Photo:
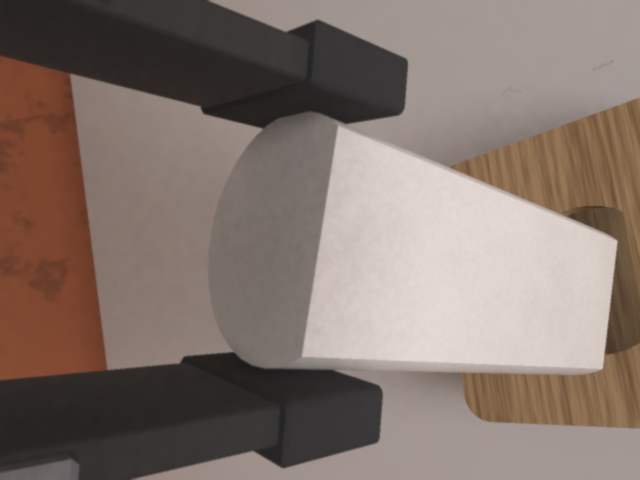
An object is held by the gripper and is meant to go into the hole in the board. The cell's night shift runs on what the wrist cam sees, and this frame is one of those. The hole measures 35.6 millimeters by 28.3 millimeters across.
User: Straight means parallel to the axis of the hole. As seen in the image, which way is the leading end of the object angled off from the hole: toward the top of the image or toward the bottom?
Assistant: bottom

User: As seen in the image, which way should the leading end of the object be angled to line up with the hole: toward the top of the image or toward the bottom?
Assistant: top

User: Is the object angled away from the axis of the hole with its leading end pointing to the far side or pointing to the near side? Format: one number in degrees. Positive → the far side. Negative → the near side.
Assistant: -1

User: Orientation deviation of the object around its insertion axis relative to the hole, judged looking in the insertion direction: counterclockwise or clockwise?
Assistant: clockwise

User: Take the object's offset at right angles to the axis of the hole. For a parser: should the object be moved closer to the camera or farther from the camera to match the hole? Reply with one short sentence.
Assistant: It should be moved closer to the camera.
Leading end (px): [565, 298]
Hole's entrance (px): [587, 279]
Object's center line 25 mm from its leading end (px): [507, 286]
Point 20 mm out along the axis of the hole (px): [548, 278]
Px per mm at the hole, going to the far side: 4.3
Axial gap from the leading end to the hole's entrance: 9.6 mm
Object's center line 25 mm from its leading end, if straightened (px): [509, 299]
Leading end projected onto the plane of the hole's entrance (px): [583, 298]
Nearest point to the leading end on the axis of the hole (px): [569, 278]
